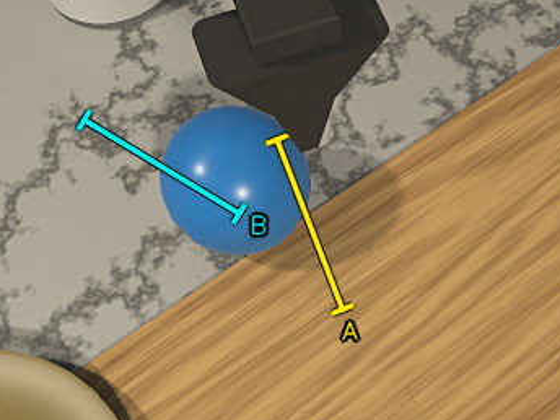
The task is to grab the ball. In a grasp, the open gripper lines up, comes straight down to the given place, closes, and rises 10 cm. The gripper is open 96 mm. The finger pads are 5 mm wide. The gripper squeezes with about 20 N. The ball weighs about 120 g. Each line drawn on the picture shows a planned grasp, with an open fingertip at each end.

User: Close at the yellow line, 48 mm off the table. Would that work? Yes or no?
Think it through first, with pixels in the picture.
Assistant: Open fingertips: [276, 139] and [342, 309]
Way in: a finger hits the ball at [267, 121].
Answer: No
